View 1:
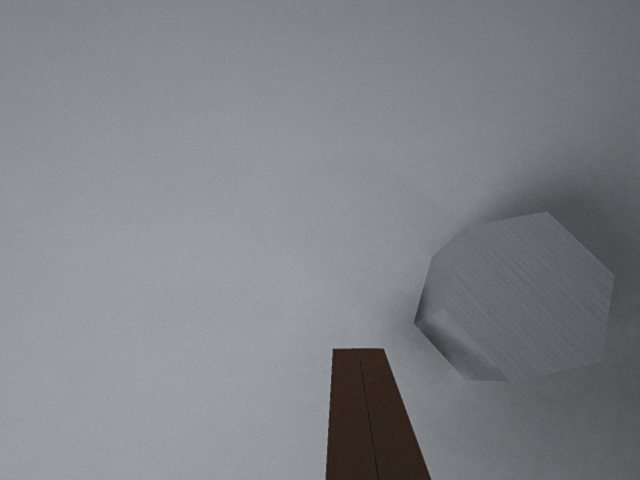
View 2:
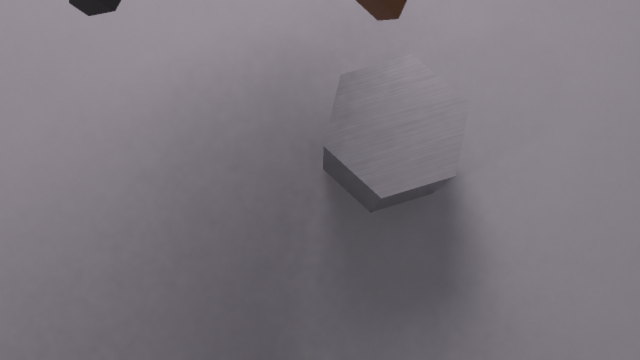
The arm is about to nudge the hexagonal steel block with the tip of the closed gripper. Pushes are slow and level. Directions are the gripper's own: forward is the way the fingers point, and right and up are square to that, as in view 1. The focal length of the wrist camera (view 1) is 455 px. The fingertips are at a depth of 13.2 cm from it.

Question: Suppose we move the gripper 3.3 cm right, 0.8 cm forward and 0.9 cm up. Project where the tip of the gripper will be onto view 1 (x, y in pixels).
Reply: [464, 317]

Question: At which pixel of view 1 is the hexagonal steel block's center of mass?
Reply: [503, 301]

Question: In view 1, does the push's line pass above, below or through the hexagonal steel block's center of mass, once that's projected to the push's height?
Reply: Through it

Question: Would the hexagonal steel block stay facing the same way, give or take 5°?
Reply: Yes.

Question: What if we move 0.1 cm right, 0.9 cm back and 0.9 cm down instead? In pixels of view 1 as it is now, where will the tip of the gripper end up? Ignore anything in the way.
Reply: [360, 405]

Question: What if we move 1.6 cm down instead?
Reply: [354, 400]
